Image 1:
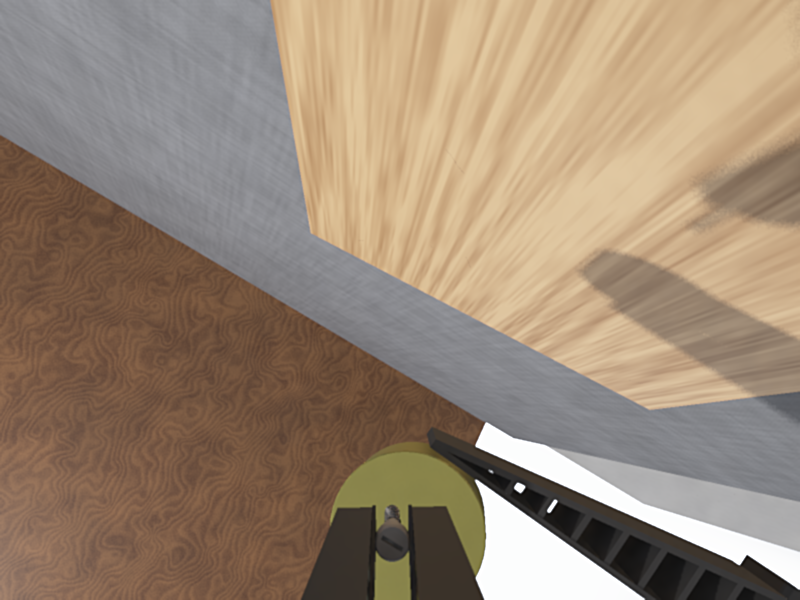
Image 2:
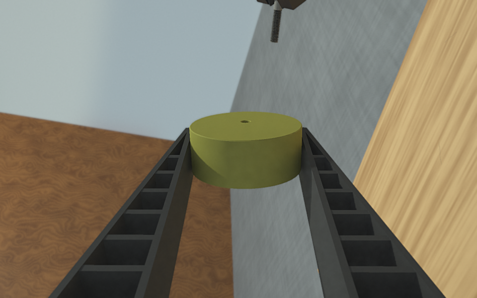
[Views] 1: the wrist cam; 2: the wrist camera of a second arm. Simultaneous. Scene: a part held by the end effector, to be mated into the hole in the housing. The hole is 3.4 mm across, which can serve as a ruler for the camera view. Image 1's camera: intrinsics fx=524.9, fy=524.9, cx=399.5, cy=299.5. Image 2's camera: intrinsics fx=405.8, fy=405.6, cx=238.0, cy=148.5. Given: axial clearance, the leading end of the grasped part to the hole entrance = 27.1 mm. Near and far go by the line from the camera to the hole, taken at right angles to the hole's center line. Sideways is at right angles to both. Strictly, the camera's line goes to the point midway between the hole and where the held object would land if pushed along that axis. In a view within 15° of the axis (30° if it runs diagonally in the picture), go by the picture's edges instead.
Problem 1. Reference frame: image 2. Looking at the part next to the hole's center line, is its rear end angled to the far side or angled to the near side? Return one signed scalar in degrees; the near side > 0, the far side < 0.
+6
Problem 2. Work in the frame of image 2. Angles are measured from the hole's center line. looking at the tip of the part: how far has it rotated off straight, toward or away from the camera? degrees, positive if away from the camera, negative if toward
+6°
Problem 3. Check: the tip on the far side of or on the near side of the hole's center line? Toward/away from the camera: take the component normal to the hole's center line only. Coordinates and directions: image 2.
Far side
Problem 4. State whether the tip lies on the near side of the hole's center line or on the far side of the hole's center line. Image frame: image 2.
Far side
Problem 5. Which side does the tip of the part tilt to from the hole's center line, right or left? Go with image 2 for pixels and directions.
Left
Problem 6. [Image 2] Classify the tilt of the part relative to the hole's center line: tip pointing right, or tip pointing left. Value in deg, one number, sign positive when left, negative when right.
+7
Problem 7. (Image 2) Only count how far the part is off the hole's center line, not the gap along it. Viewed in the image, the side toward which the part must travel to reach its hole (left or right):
Left
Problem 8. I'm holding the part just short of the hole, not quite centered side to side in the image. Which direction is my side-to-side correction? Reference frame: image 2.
Leftward.
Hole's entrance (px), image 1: (394, 522)
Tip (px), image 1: (392, 512)
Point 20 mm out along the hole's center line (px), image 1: (380, 550)
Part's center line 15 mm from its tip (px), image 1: (392, 533)
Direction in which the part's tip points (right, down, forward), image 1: [-0.02, 0.15, 0.99]
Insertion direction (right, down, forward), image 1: [0.14, 0.12, 0.98]
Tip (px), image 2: (273, 42)
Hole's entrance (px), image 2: (245, 121)
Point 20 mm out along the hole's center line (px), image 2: (244, 64)
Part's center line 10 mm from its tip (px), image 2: (277, 11)
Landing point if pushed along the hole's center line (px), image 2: (273, 119)
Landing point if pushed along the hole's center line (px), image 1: (409, 482)
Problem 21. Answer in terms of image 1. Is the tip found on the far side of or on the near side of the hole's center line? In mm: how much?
10 mm to the near side
